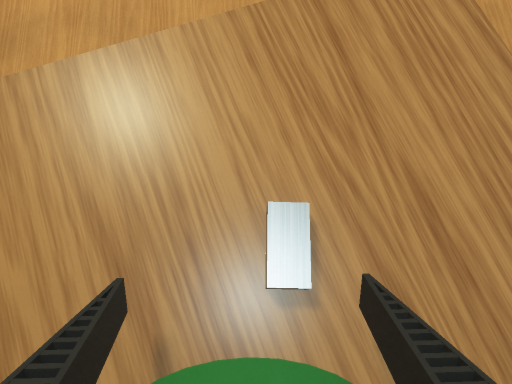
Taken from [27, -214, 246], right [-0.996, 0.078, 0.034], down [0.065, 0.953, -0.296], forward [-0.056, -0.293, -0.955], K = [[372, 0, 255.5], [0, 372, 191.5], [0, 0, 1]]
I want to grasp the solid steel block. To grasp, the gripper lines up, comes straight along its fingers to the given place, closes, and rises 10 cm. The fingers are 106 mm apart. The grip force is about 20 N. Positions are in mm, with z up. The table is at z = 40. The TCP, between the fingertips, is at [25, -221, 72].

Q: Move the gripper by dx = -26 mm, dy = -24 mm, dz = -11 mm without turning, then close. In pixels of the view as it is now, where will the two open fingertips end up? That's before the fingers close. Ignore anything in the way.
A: [187, 242] and [396, 239]

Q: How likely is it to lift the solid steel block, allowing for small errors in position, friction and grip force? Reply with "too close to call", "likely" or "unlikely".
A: unlikely

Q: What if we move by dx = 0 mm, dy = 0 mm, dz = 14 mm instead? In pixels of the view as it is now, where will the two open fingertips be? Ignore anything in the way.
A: [115, 294] and [370, 289]

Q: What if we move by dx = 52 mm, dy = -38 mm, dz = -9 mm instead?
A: [26, 224] and [242, 221]

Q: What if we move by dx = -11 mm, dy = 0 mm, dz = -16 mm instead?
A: [159, 294] and [373, 290]

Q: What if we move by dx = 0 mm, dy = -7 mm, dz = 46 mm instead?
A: [85, 270] and [397, 264]

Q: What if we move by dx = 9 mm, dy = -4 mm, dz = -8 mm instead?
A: [111, 288] and [336, 284]
